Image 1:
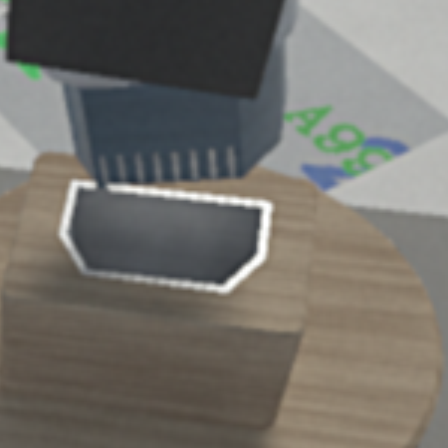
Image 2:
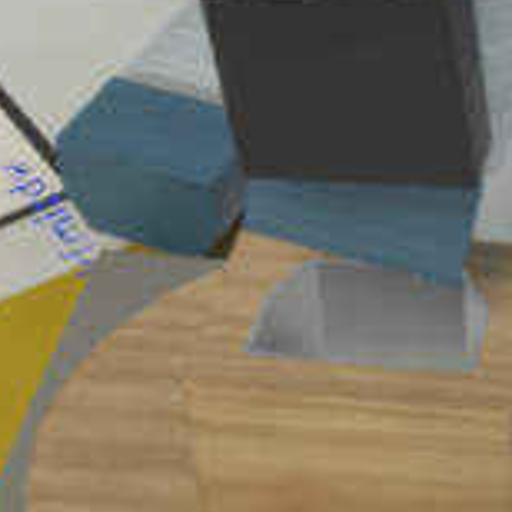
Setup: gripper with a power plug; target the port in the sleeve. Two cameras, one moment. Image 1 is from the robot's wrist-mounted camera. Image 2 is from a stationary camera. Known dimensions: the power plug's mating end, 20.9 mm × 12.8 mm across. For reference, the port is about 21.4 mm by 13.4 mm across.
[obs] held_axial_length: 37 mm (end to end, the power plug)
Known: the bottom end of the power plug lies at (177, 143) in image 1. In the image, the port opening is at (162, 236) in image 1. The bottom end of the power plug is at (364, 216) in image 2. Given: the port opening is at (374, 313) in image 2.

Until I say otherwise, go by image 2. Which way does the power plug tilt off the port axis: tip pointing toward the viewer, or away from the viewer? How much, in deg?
4 degrees away
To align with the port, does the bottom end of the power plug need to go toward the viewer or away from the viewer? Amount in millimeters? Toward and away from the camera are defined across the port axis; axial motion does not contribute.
0 mm
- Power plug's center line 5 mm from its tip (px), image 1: (172, 101)
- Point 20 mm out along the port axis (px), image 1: (187, 80)
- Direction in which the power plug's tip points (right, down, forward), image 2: [-0.20, 0.79, 0.57]
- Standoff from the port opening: 12 mm
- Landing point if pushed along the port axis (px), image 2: (373, 314)
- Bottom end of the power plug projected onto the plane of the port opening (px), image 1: (162, 235)
